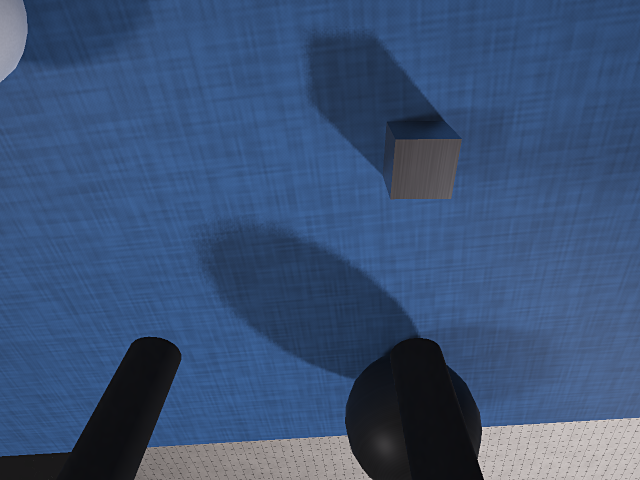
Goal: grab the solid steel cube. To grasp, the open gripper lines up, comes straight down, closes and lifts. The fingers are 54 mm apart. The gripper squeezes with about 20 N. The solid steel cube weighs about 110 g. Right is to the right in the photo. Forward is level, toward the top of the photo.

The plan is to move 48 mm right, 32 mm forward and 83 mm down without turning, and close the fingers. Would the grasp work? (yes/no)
yes

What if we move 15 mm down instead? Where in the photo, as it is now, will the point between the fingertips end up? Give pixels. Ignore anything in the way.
(289, 314)

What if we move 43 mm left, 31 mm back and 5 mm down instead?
(153, 410)
